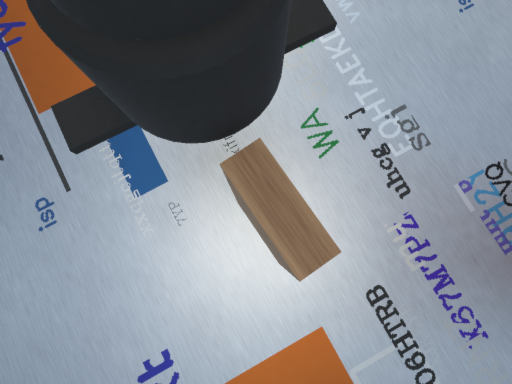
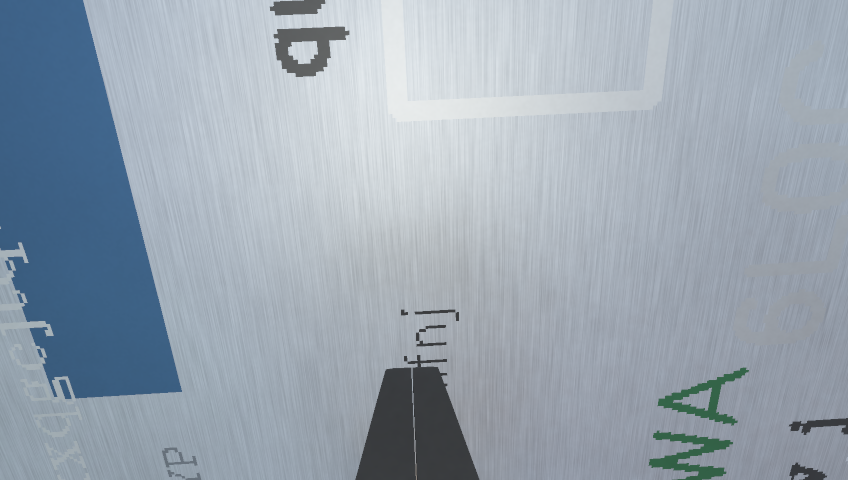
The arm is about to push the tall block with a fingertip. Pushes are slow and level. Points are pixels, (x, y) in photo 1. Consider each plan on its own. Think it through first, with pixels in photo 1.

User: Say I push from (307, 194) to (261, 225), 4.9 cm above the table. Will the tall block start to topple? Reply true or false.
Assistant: Center of mass: (272, 219)
The push is 4.9 cm up, and the edge of the base is 0.9 cm past the center of mass.
Tipping takes table friction over about 0.2, and most tables have more.
Answer: true

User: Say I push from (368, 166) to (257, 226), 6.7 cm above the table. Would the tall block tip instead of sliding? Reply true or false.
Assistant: Center of mass: (272, 219)
The push is 6.7 cm up, and the edge of the base is 0.9 cm past the center of mass.
Tipping takes table friction over about 0.1, and most tables have more.
Answer: true
